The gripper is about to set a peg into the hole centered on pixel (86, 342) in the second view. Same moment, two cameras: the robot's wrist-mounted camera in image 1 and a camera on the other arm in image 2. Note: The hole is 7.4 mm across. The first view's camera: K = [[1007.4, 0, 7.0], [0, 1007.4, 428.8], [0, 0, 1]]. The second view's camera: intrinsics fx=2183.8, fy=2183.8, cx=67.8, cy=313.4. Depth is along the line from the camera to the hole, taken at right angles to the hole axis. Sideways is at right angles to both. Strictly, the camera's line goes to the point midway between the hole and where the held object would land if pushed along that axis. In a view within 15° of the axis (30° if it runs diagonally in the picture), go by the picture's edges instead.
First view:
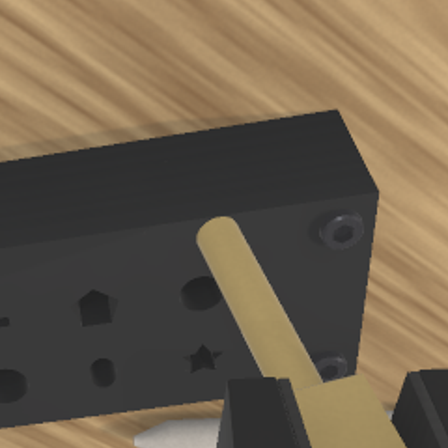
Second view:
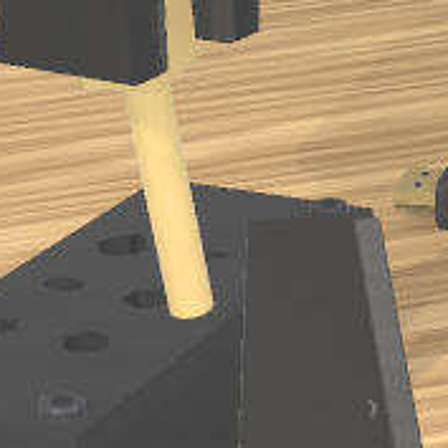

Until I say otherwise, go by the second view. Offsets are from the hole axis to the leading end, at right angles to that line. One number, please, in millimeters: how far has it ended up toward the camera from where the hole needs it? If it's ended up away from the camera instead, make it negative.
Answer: +10.9 mm
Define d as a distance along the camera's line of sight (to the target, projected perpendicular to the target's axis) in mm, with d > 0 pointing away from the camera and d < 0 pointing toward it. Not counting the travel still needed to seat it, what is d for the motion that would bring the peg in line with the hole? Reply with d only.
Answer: 10.9
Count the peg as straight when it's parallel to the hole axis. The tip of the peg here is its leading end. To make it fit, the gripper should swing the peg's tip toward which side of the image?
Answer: Left
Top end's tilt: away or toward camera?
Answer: toward
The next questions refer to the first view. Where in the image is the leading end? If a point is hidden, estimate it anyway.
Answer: (217, 234)
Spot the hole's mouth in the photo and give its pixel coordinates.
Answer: (201, 294)
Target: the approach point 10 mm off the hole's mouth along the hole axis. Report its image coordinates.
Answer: (211, 333)
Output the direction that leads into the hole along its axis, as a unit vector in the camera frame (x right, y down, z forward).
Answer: [-0.03, -0.73, 0.69]
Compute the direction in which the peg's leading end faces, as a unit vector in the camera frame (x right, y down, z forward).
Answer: [-0.19, -0.75, 0.64]
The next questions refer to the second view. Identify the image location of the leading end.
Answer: (191, 307)
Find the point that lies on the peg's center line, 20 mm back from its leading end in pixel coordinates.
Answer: (165, 180)
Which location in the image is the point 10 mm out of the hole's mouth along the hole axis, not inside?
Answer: (82, 279)
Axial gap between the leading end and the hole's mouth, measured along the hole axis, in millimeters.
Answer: 9.2 mm
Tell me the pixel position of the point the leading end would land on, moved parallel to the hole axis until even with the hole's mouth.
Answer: (194, 366)
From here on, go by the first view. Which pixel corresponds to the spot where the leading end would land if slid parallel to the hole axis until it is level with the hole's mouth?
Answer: (206, 198)
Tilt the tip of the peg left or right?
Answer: Right
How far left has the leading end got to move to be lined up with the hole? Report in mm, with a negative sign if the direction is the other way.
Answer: 4.7
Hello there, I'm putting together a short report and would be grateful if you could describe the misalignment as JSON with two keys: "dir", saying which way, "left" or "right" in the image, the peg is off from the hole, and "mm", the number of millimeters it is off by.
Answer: {"dir": "right", "mm": 4.7}
